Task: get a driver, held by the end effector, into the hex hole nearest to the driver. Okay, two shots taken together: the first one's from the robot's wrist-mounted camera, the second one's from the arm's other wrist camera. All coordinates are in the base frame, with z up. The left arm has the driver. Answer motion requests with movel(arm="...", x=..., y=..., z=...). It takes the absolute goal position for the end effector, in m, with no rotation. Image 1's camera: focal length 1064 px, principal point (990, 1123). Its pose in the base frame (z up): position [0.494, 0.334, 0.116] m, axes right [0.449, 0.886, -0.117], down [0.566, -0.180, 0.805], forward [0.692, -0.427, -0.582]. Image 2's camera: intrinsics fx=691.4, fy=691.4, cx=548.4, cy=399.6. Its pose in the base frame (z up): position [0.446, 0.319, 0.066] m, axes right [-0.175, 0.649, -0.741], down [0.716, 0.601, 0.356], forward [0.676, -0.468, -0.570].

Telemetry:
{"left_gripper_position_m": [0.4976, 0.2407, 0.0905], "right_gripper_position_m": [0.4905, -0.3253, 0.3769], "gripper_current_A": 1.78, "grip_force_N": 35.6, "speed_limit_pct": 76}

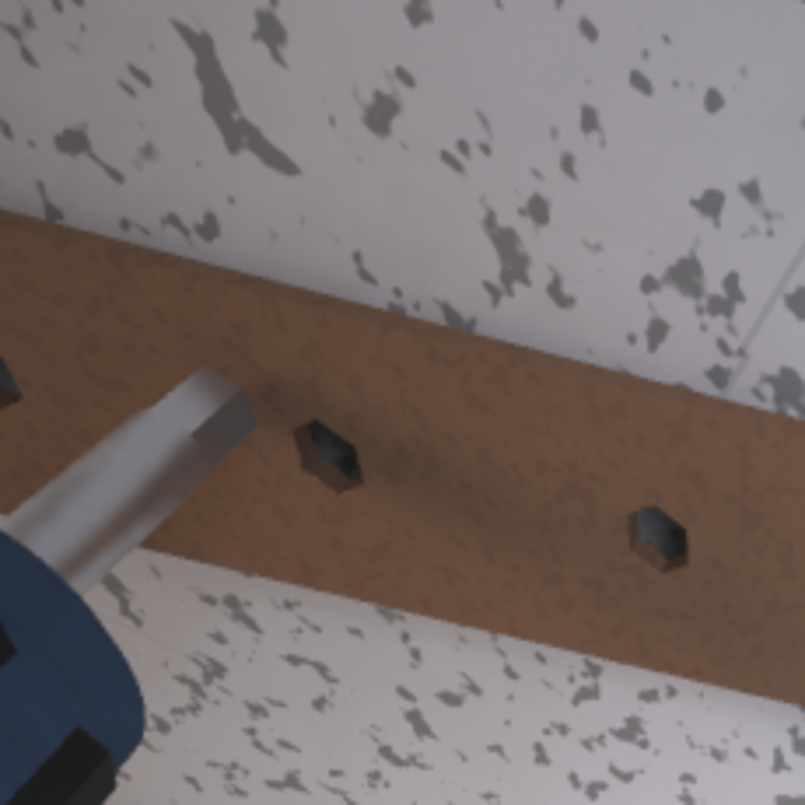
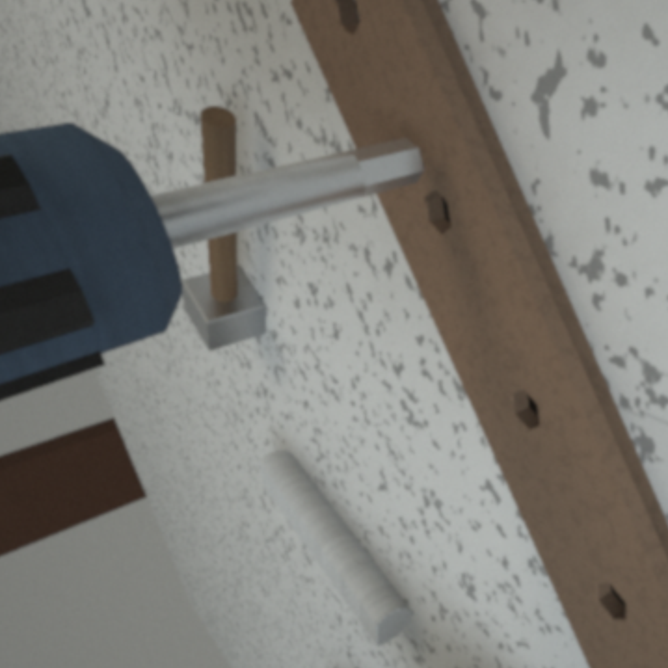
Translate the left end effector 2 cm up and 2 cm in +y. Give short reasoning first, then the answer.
Now at [0.4976, 0.2407, 0.0905]
Move by [0.0000, 0.0200, 0.0200]
x: 0.4976 + 0.0000 = 0.4976
y: 0.2407 + 0.0200 = 0.2607
z: 0.0905 + 0.0200 = 0.1105
Final answer: movel(arm="left", x=0.4976, y=0.2607, z=0.1105)

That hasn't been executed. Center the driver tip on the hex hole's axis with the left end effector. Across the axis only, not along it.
movel(arm="left", x=0.5055, y=0.2431, z=0.0905)
